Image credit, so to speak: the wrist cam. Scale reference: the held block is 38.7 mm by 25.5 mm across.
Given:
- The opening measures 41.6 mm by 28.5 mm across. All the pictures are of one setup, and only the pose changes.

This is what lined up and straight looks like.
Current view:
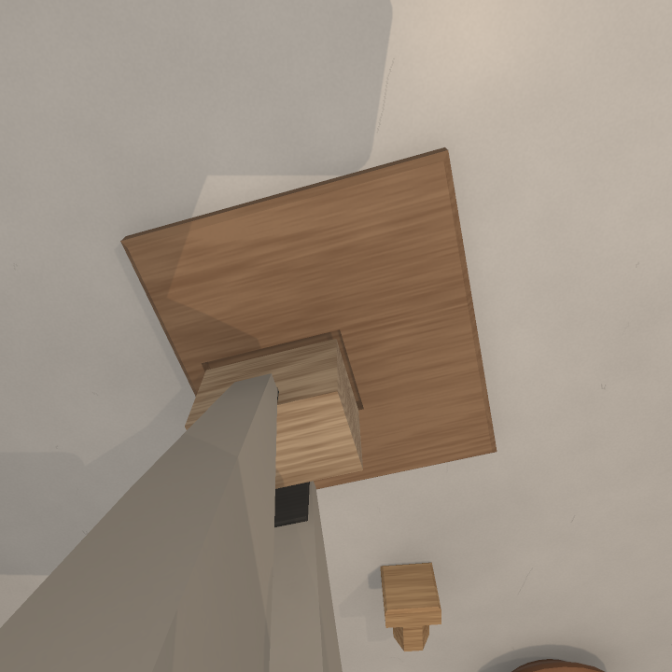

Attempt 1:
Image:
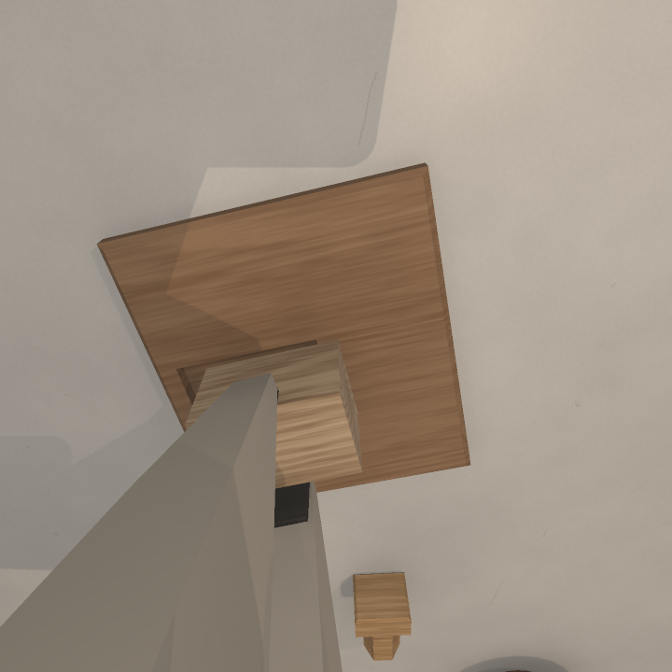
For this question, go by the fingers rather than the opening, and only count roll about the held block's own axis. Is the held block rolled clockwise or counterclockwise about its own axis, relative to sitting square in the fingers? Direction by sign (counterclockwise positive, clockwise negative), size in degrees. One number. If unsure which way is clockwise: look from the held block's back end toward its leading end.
-2
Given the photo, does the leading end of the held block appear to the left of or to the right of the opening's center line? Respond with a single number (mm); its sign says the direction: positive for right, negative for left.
7
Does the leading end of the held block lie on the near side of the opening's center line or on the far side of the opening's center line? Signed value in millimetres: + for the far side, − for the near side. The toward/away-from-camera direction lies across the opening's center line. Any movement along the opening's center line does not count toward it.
-3
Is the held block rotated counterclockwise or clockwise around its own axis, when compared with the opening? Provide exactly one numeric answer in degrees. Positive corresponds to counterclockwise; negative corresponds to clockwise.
1
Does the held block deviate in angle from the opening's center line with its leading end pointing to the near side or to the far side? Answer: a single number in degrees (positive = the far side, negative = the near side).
0
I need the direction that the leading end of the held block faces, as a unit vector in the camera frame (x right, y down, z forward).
[-0.01, -0.48, 0.88]

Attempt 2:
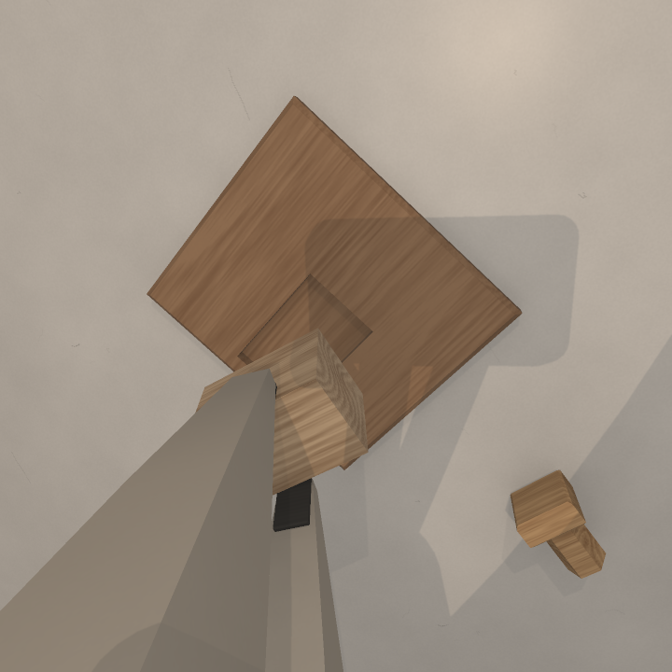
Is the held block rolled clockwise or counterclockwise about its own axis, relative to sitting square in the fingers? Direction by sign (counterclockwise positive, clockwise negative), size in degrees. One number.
15
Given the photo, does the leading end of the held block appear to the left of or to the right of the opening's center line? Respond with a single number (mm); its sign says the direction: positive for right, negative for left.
2
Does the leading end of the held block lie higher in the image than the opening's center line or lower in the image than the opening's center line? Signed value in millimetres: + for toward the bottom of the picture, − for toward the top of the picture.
4
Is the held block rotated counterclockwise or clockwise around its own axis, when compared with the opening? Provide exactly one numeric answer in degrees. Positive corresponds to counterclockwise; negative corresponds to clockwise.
-19
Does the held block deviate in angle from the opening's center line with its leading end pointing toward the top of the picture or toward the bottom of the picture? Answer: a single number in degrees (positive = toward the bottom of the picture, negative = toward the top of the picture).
-10
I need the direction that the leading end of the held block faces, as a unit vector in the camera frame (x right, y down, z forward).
[-0.01, -0.48, 0.88]

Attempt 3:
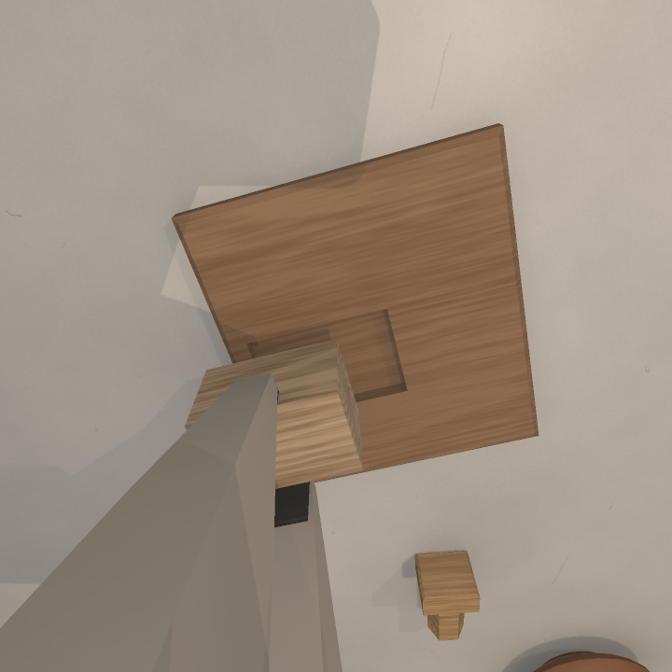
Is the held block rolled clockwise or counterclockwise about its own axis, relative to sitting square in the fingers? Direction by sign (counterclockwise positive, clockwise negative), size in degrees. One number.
0
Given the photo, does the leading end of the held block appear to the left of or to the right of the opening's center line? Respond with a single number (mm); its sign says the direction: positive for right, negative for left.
-13
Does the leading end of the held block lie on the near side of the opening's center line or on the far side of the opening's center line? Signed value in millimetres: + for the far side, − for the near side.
7
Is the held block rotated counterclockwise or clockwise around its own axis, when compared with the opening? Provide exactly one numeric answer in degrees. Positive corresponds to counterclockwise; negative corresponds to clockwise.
0
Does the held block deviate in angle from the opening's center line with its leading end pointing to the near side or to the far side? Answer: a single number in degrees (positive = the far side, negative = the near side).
-1
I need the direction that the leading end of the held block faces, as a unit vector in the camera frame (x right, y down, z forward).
[-0.01, -0.48, 0.88]

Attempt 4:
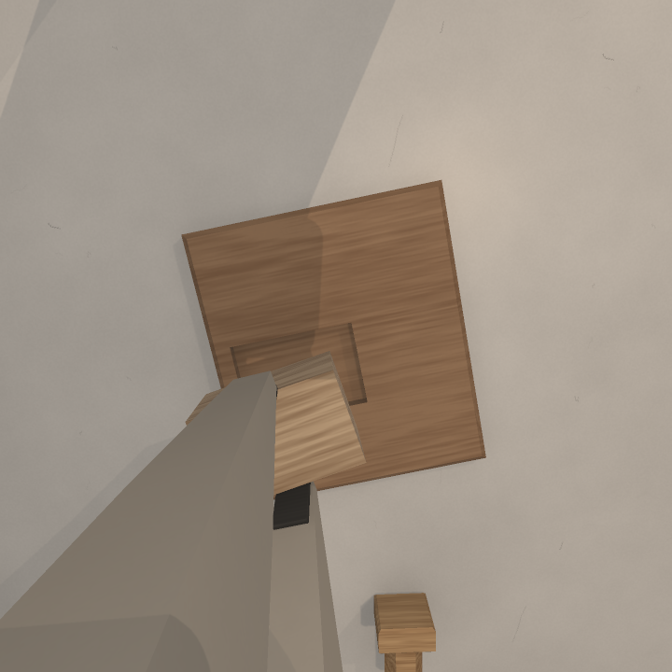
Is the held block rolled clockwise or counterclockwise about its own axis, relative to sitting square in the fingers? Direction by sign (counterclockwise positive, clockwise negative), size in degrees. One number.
2
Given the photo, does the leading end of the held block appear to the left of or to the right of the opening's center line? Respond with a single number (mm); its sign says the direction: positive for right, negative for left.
-3
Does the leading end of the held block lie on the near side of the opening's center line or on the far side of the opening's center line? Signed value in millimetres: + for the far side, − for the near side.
6
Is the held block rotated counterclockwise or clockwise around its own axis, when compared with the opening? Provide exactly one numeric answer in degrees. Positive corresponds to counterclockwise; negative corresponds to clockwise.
8
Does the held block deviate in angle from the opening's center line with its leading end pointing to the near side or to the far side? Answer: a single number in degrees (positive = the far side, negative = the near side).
2
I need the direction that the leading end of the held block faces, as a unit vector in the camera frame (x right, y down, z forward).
[-0.04, -0.16, 0.99]

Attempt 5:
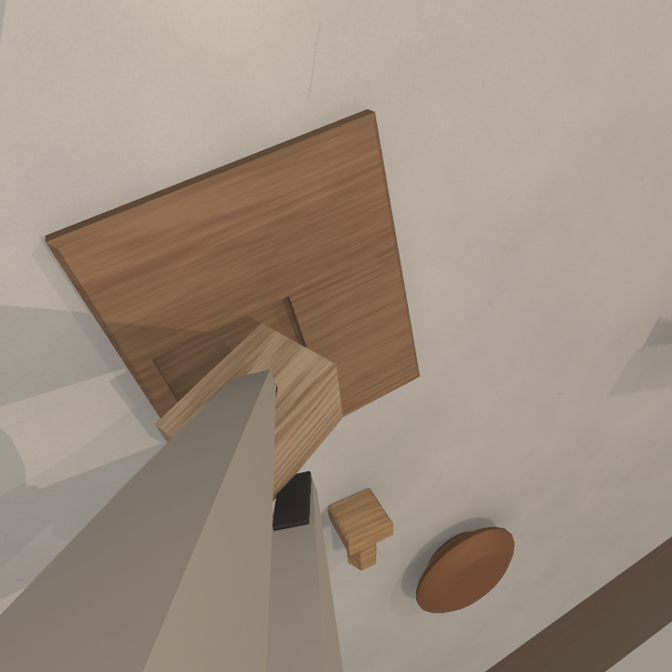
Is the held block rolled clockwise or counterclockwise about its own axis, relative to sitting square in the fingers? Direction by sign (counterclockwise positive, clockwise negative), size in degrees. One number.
10
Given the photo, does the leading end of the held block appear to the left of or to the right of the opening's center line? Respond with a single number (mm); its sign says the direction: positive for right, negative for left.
-8
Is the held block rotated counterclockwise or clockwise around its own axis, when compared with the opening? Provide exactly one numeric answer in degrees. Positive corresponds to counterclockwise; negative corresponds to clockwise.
0
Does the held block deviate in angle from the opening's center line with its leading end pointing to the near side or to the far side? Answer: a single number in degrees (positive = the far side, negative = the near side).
-14
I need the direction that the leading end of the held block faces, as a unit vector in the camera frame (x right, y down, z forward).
[-0.80, -0.42, 0.44]
